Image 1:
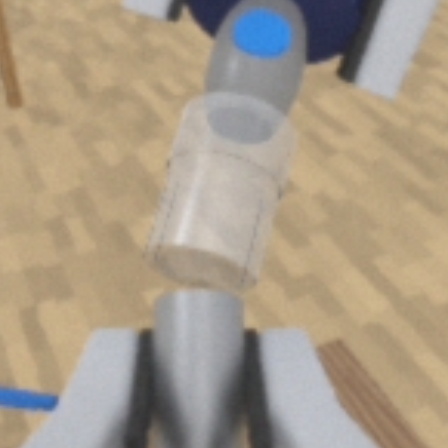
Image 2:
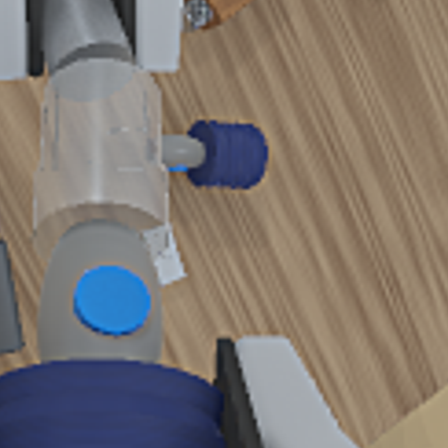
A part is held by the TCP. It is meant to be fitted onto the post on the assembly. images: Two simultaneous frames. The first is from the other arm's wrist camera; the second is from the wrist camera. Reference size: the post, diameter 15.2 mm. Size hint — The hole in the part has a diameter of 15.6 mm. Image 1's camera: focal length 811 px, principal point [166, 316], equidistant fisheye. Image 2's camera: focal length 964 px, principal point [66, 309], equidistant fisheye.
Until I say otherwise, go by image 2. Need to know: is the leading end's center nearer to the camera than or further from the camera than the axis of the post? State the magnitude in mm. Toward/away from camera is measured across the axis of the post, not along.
0 mm

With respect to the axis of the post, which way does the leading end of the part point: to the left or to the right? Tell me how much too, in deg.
right, 14 degrees

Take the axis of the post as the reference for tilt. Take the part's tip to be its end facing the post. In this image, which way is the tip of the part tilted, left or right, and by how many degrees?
Right, 14 degrees

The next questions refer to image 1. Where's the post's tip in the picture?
[198, 301]

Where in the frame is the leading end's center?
[198, 271]

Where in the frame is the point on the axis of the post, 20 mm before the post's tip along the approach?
[198, 193]

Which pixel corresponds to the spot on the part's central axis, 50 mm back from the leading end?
[262, 43]

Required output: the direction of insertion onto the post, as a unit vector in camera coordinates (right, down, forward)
[-0.01, 0.97, -0.25]

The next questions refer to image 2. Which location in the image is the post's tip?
[93, 72]

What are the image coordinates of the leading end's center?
[101, 96]

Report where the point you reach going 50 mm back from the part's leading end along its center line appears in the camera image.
[99, 358]

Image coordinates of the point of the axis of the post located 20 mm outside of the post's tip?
[124, 159]

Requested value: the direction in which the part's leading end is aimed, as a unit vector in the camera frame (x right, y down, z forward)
[0.02, -0.88, 0.47]

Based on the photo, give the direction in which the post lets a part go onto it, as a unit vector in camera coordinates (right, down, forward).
[-0.23, -0.85, 0.47]

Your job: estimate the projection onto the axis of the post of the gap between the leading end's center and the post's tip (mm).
6 mm

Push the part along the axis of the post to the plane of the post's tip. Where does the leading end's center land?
[93, 73]

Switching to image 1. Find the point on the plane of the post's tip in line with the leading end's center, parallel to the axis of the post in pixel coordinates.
[198, 302]

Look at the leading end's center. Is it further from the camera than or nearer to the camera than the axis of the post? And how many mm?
0 mm
